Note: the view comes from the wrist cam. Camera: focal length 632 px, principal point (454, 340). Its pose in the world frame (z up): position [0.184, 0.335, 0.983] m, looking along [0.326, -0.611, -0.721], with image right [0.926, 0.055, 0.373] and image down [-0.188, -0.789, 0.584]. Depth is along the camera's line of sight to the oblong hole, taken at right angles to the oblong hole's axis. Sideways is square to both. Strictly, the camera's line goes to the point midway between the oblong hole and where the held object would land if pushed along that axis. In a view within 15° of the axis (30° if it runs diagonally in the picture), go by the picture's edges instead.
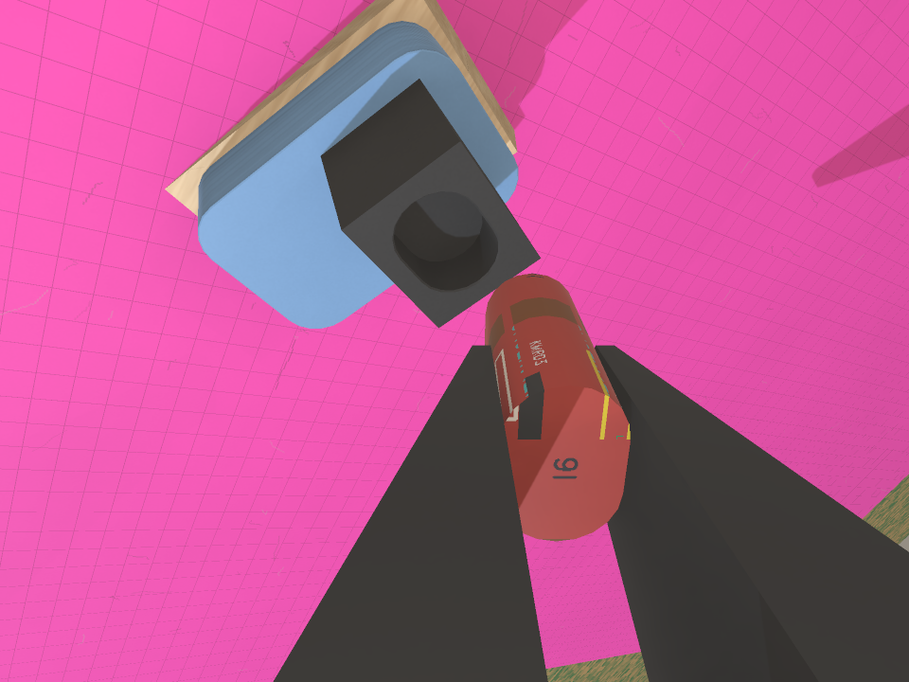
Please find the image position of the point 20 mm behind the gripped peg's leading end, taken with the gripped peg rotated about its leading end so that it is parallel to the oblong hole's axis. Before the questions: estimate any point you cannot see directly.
(573, 416)
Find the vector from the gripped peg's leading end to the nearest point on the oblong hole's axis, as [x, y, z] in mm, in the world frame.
[-6.1, -1.2, -0.7]
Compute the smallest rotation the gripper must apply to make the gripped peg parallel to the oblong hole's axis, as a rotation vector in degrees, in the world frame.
[17, 17, 3]
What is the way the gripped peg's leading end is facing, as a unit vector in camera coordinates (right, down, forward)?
[0.00, -0.43, 0.90]
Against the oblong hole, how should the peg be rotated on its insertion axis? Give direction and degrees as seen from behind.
Anticlockwise 35°
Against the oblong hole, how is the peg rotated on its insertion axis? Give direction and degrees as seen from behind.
Clockwise 35°
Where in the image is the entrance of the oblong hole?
(448, 245)
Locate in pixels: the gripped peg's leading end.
(528, 335)
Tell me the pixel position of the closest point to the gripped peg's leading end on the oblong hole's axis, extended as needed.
(496, 344)
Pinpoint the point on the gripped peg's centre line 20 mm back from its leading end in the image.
(542, 389)
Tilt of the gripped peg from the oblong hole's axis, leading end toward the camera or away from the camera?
away
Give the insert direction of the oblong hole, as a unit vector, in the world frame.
[0.10, 0.07, -0.99]
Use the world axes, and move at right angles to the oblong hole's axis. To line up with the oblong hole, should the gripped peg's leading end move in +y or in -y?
-y
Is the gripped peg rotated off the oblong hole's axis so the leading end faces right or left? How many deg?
7 deg right
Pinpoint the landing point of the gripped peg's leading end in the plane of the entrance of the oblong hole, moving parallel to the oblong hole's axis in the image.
(475, 238)
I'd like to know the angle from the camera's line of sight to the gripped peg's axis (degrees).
26
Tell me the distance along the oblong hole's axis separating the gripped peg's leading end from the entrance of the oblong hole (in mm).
33
